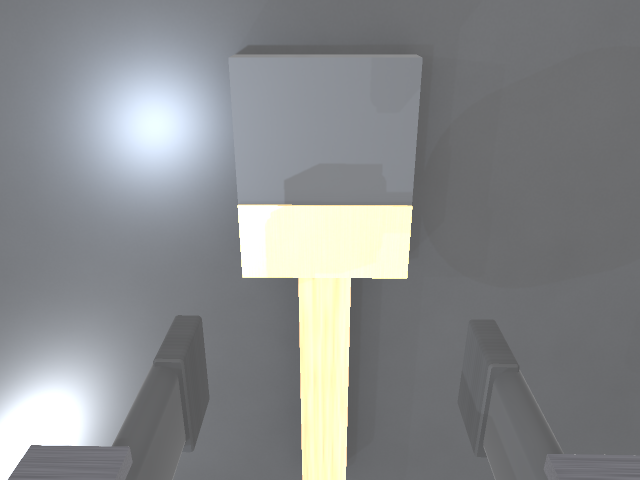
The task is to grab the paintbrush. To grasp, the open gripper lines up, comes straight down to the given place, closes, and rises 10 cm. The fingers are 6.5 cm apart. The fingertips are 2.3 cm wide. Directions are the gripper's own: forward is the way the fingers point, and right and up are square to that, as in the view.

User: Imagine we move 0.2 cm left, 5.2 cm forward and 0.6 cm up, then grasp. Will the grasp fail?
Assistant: No.
